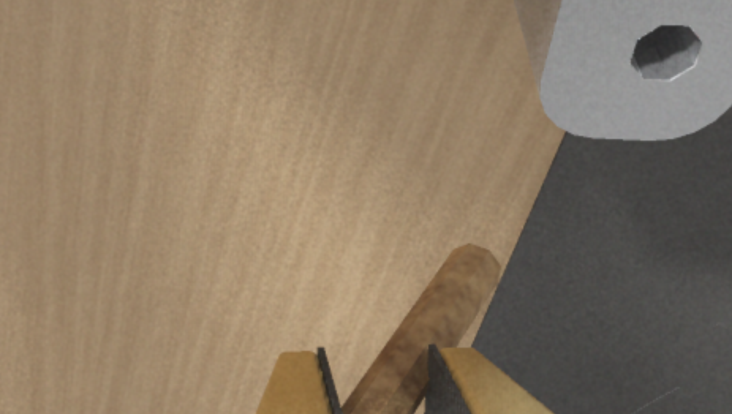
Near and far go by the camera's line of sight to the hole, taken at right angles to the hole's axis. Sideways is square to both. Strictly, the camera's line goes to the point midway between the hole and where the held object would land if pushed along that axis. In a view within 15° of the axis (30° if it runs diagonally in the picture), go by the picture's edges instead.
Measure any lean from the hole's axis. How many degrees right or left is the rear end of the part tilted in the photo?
24° left.

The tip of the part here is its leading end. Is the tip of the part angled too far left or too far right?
Too far right

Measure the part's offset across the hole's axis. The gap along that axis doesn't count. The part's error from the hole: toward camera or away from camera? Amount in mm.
Away from camera, 16 mm.

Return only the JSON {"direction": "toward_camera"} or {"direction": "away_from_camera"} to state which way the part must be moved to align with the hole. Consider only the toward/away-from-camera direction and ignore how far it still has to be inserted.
{"direction": "toward_camera"}

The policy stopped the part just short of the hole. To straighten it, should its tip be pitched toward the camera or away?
Its tip should be pitched toward the camera.

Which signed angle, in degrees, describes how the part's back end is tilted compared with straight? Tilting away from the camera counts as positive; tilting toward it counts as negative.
-14°

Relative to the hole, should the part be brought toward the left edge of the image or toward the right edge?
It should be brought toward the right edge.
